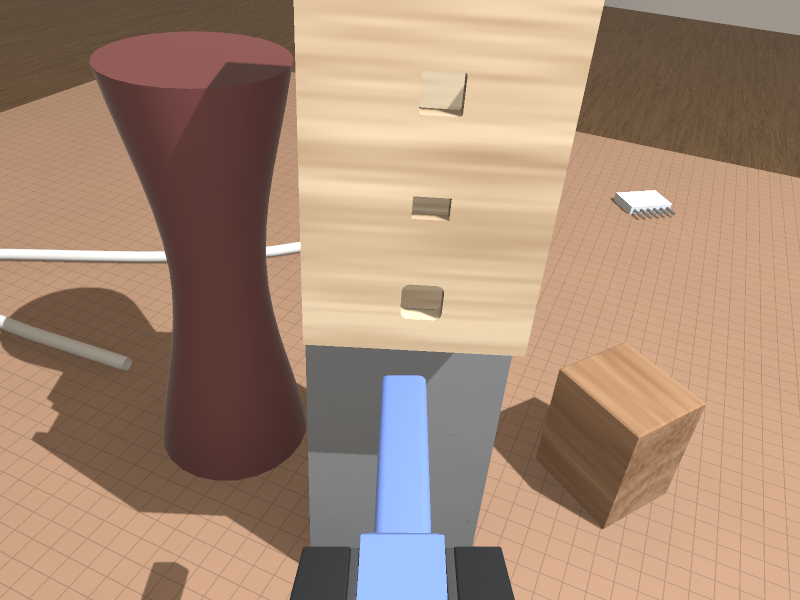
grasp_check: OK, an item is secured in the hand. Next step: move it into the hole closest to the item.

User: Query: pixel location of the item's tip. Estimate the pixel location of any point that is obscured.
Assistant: (403, 390)
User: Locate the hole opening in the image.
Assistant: (421, 302)
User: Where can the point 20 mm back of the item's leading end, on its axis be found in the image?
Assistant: (403, 477)
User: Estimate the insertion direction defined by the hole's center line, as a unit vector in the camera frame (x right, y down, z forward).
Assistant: [0.01, -0.58, 0.81]
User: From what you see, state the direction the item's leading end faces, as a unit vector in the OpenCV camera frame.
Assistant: [0.01, -0.58, 0.81]
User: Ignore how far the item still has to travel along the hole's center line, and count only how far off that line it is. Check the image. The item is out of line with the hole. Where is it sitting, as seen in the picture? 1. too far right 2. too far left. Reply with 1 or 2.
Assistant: 2
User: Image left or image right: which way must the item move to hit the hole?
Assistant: Image right
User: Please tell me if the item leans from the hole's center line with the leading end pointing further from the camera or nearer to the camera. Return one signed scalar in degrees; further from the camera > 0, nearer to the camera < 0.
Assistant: 0
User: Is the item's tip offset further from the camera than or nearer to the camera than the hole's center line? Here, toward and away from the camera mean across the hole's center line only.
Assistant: Further
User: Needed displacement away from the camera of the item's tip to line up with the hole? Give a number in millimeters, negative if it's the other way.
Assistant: -3.8
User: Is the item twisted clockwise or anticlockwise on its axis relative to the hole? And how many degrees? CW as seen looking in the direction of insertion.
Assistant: 4° anticlockwise
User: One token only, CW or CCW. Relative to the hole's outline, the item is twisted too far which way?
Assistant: CCW
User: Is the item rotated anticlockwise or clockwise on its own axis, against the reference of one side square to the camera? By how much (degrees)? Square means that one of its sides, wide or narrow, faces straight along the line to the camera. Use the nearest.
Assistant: 0°
